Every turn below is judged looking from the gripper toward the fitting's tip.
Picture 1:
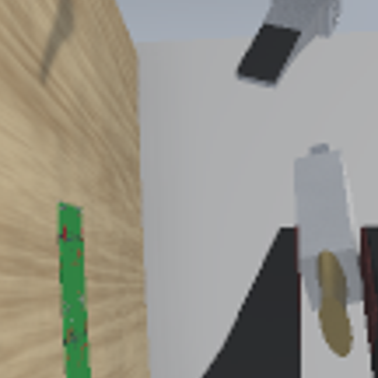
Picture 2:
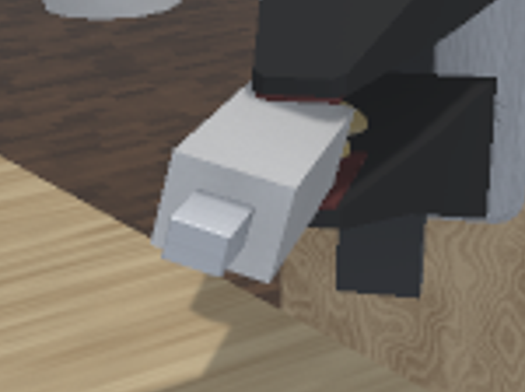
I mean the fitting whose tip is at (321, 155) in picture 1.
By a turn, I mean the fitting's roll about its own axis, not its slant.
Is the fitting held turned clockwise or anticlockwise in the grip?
Anticlockwise

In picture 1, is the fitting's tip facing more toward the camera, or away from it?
Away
